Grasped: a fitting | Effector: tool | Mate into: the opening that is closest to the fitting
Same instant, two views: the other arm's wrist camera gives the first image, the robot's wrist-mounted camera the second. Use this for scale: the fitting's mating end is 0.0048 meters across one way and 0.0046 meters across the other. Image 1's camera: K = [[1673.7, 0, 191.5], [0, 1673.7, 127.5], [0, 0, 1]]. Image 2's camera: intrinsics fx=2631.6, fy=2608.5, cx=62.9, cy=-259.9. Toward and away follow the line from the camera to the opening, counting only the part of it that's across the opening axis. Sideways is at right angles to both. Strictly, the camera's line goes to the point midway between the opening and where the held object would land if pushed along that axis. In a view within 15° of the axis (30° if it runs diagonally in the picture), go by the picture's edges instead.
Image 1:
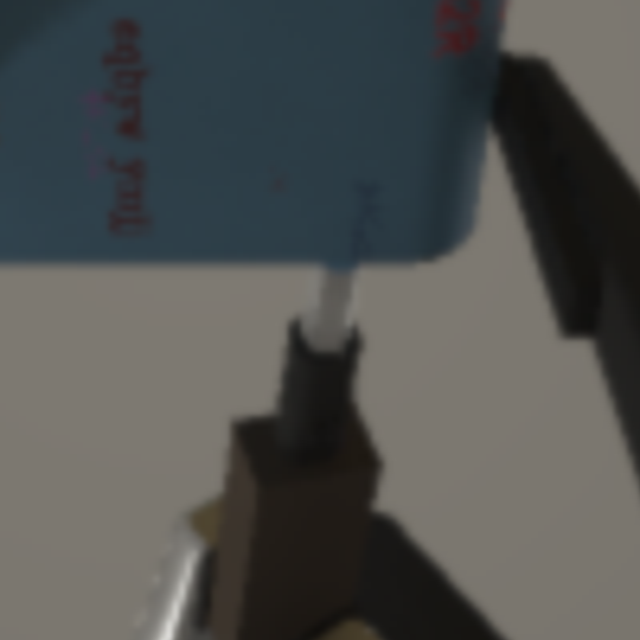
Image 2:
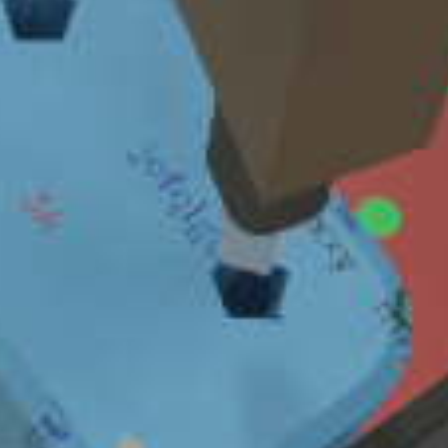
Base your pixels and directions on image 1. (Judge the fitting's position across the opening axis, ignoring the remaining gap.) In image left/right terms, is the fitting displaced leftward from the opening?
Yes

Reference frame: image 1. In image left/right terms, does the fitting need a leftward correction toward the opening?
No

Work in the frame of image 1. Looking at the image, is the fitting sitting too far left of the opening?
Yes

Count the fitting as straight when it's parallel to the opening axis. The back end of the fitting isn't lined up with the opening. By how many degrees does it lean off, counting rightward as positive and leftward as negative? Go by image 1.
-4°

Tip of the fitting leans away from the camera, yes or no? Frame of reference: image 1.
No

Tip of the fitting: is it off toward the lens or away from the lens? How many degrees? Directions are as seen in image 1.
Toward the lens, 2°

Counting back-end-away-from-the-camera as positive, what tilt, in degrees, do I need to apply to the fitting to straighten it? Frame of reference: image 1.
-2 degrees
